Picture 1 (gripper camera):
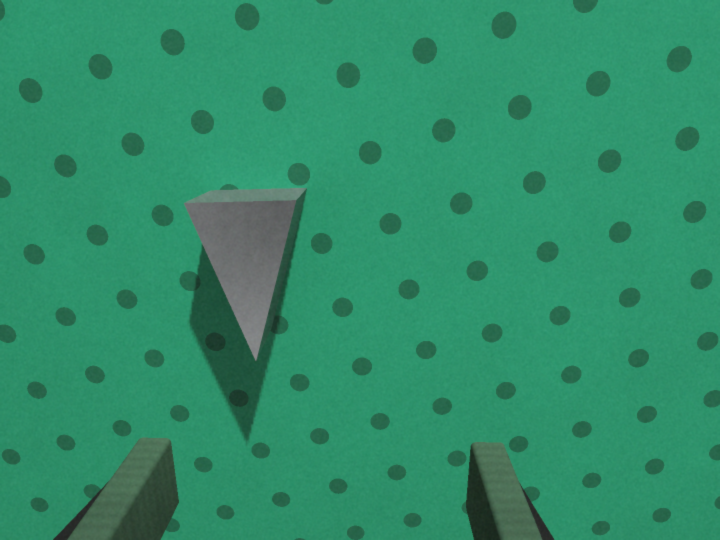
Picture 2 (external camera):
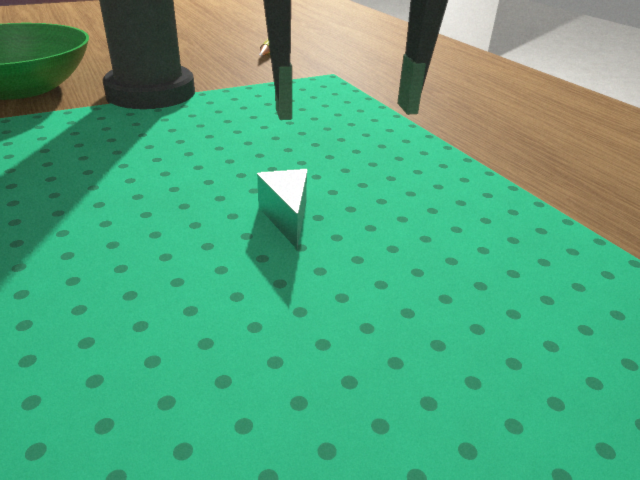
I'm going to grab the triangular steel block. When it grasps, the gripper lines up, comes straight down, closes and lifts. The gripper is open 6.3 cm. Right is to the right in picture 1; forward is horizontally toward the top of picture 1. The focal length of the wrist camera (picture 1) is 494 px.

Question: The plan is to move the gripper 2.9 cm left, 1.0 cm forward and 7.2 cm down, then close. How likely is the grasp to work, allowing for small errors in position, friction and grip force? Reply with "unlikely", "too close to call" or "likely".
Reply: likely
